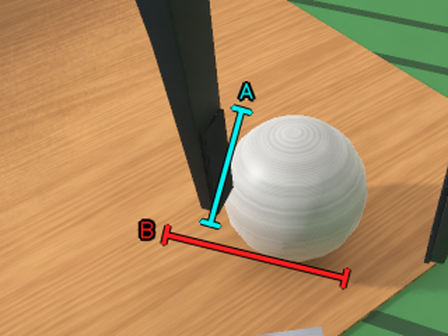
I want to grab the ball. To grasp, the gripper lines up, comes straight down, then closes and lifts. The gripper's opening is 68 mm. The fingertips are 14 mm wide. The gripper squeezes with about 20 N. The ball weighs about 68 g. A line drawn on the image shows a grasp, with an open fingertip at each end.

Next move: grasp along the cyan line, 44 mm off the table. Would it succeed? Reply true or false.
false
